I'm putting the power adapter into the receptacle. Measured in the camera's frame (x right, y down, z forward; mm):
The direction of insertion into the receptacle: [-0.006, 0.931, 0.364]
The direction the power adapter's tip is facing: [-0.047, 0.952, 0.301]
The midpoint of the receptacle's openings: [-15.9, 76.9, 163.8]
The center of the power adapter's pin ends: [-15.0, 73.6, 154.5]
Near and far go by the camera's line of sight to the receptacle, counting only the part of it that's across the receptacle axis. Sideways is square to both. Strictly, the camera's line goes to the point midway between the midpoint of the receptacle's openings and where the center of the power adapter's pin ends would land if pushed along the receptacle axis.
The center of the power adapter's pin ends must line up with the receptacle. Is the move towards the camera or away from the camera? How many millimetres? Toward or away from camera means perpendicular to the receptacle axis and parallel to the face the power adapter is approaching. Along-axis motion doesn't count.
7.5 mm away
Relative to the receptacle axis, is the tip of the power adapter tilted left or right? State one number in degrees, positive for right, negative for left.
-3
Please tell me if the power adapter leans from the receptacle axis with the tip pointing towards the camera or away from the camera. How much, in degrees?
3° towards
